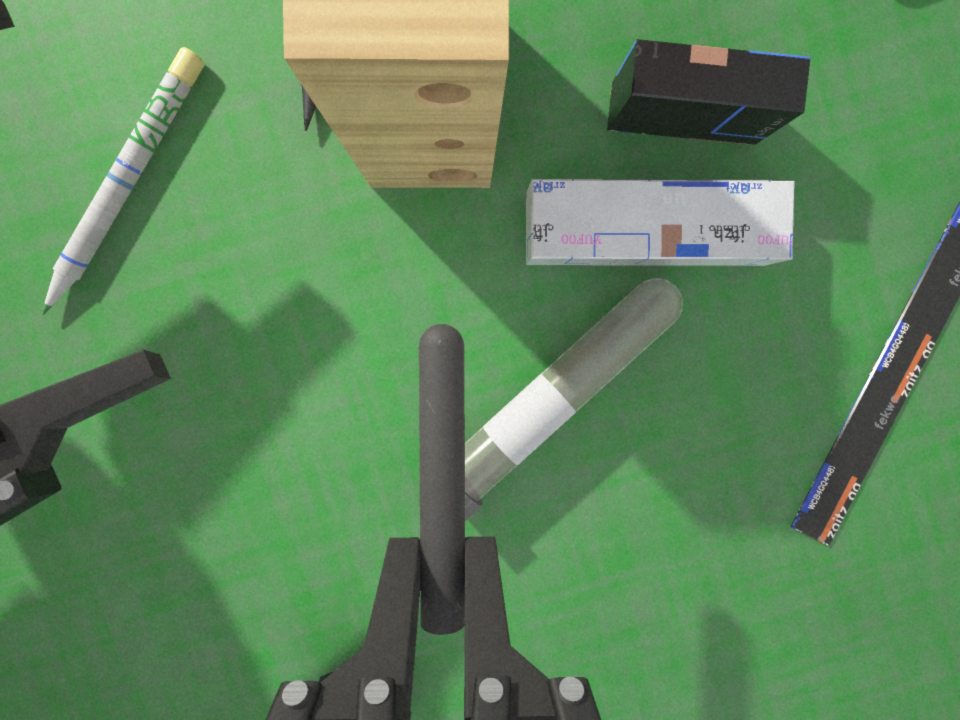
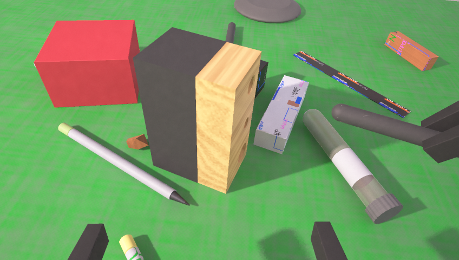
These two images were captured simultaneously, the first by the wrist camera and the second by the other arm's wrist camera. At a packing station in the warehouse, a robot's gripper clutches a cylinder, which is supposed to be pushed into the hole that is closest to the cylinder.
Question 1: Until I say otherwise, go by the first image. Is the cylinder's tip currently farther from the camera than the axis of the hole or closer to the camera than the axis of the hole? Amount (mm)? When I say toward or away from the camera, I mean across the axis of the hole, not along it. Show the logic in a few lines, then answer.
The first image: leading end at x=441, y=324, hole at x=444, y=96
The second image: leading end at x=331, y=109, hole at x=251, y=85
Let g be the gap along the axis, d the offset away from the first image's camera, and s the offset to the right in the first image
s ≈ -1.0 mm
In the first image it looks 50.6 mm out along the axis: 0.93 g + 0.37 d = 50.6
In the second image it looks 0.5 mm across the axis (down is positive): 0.83 d - 0.56 s = 0.5
Solving: g = 54.4 mm, d = -0.1 mm
Answer: closer, 0.1 mm

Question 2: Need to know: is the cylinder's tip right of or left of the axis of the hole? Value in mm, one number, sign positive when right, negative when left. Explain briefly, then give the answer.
Leading end at x=441, y=324, hole at x=444, y=96
Gap along the axis ≈ 54.6 mm
Pushed straight in, it lands at x=440, y=95
Its miss has a component of 4.2 px left
Scale that way ≈ 4.18 px/mm
Offset = 4.2 / 4.18 = 1.0 mm
Answer: -1.0
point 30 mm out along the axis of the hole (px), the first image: x=445, y=222
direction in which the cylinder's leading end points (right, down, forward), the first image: [0.00, -1.00, -0.05]
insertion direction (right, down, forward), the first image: [0.00, -1.00, -0.05]
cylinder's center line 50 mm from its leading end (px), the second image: x=416, y=135
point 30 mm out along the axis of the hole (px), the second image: x=294, y=97
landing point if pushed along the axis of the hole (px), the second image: x=250, y=85
